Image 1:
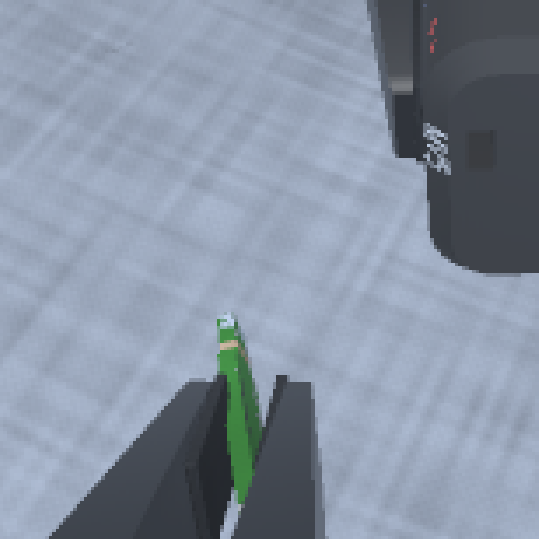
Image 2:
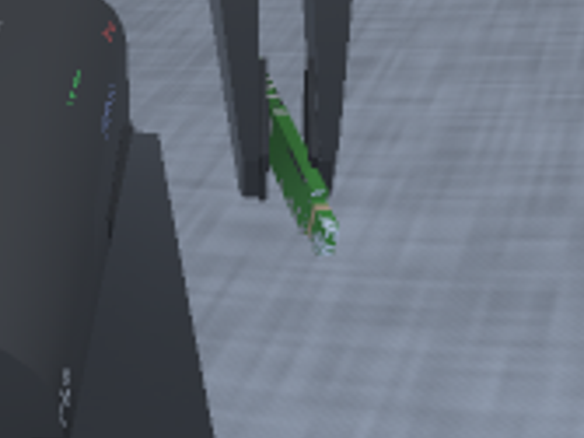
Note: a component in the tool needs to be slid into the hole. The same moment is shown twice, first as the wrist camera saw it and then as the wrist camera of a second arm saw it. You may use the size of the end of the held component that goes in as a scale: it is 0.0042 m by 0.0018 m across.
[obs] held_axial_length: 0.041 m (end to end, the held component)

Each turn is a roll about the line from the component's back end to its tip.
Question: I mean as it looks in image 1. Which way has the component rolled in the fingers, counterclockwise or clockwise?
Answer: Counterclockwise
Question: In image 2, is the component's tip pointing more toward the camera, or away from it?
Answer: Toward
